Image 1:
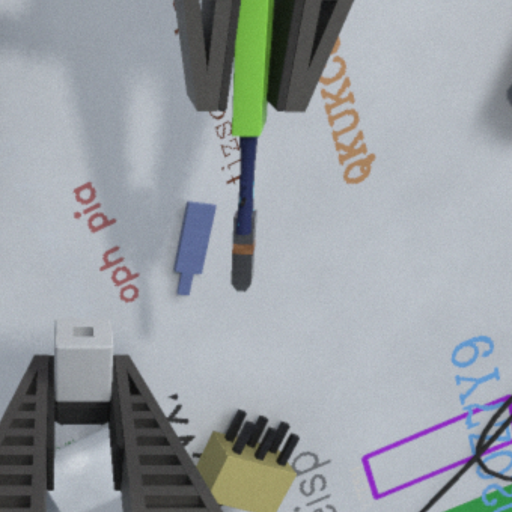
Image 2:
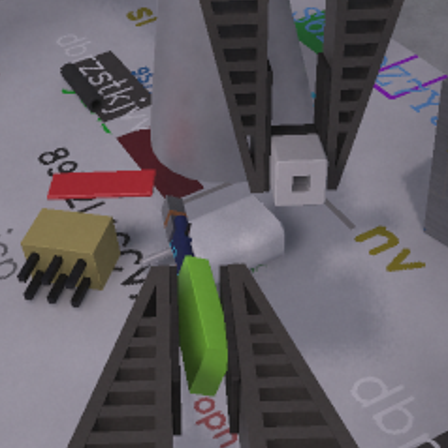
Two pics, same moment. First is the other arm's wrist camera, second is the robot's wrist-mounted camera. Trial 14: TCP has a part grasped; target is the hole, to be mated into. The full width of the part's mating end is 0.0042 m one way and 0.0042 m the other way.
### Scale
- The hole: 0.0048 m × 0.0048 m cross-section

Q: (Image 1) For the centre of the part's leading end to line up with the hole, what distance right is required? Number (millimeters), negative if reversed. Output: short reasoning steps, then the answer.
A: Leading end at (241,289), hole at (83,331)
Gap along the axis ≈ 13.3 mm
Pushed straight in, it lands at (233,341)
Its miss has a component of 150.1 px right
Scale that way ≈ 4.3 px/mm
Offset = 150.1 / 4.3 = 34.9 mm
Answer: -34.9
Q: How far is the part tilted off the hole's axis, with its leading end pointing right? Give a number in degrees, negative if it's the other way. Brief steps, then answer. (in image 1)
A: Leading end at (241,289)
50 mm back along its center line: (253,39)
If it were straight, that would be at (283,37)
The difference has a component of 29.9 px left
At about 5.73 px/mm, that's 29.9 / 5.73 = 5.2 mm
Its back end leans asin(5.2 / 50) = 6° that way, so its leading end points right
Answer: 6
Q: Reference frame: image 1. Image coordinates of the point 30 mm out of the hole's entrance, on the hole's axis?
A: (85,209)
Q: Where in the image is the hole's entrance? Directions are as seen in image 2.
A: (301,183)
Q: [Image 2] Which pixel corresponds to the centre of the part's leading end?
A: (170,199)
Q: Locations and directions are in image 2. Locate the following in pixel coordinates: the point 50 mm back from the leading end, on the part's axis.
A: (199,322)
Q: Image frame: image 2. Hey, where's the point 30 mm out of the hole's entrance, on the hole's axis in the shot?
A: (318,245)
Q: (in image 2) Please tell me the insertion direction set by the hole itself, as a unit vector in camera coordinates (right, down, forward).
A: [-0.03, -0.58, 0.82]
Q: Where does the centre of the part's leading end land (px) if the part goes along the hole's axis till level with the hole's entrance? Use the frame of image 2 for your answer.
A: (169,174)
